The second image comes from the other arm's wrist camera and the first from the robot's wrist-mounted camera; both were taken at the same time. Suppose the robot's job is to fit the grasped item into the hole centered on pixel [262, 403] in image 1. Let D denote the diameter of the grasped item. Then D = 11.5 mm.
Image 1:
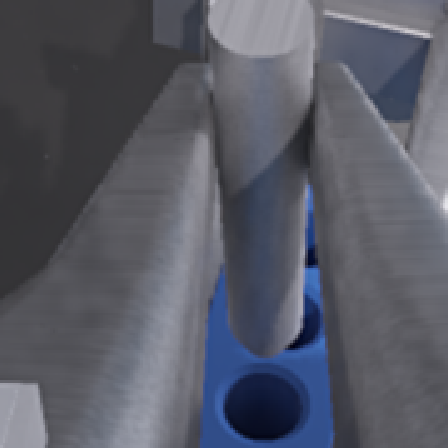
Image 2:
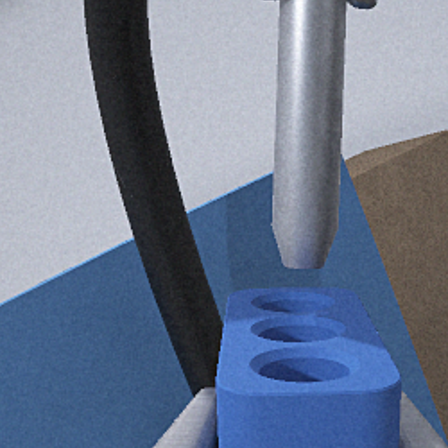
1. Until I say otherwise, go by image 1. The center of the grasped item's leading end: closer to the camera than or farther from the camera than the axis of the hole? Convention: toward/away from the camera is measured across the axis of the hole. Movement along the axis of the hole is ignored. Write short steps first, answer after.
Image 1: tip at (265, 339), hole at (262, 403)
Image 2: tip at (303, 266), hole at (293, 301)
Let g be the gap along the axis, d the offset away from image 1's camera, and s the offset to the right in image 1
s ≈ -0.5 mm
In image 1 it looks 10.5 mm out along the axis: 0.45 g + 0.89 d = 10.5
In image 2 it looks 6.2 mm out along the axis: 0.97 g - 0.24 d - 0.04 s = 6.2
Solving: g = 8.3 mm, d = 7.6 mm
Answer: Farther

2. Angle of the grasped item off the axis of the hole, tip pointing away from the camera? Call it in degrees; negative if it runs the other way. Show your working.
Tip at (265, 339)
50 mm back along its center line: (262, 153)
If it were straight, that would be at (283, 139)
The difference has a component of 15.1 px closer to the camera
At about 6.08 px/mm, that's 15.1 / 6.08 = 2.5 mm
Its rear end leans asin(2.5 / 50) = 3° that way, so its tip points farther from the camera
Answer: 3

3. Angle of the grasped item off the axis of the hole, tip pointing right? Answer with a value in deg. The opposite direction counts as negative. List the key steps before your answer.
Tip at (265, 339)
50 mm back along its center line: (262, 153)
If it were straight, that would be at (283, 139)
The difference has a component of 19.3 px left
At about 8.02 px/mm, that's 19.3 / 8.02 = 2.4 mm
Its rear end leans asin(2.4 / 50) = 3° that way, so its tip points right
Answer: 3
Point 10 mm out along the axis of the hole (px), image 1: (265, 375)
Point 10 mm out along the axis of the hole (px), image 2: (292, 248)
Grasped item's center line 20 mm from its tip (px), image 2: (307, 151)
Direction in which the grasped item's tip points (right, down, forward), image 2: [-0.04, 0.98, 0.17]
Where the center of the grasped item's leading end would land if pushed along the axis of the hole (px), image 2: (303, 311)
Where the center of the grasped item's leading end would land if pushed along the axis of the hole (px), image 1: (263, 363)
